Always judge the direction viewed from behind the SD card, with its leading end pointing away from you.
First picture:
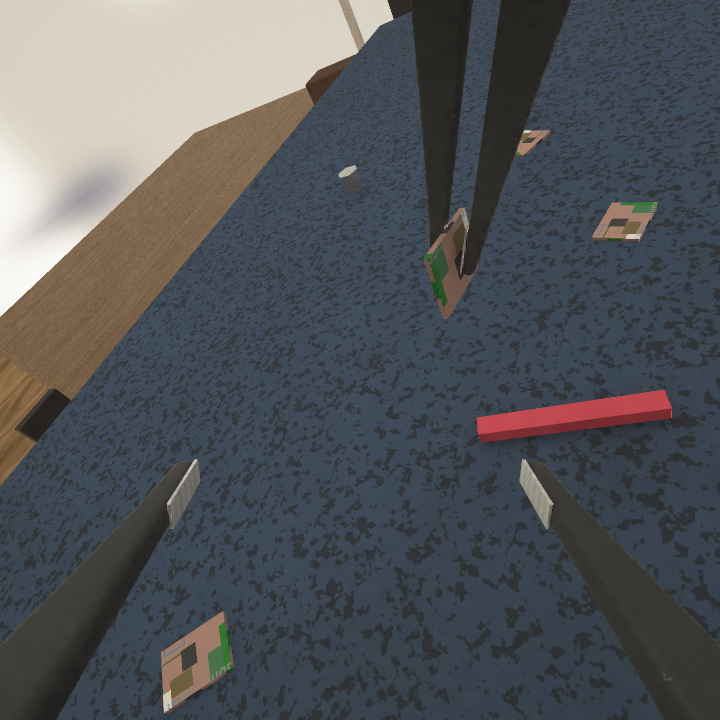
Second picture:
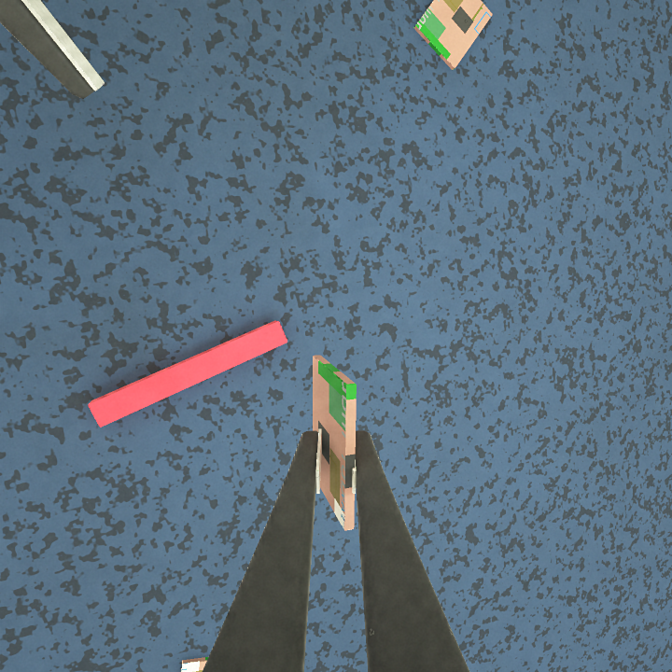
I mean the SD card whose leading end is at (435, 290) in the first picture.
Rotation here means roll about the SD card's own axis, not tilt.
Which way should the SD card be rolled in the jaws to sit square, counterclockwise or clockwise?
counterclockwise
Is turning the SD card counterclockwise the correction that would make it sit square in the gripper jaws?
yes
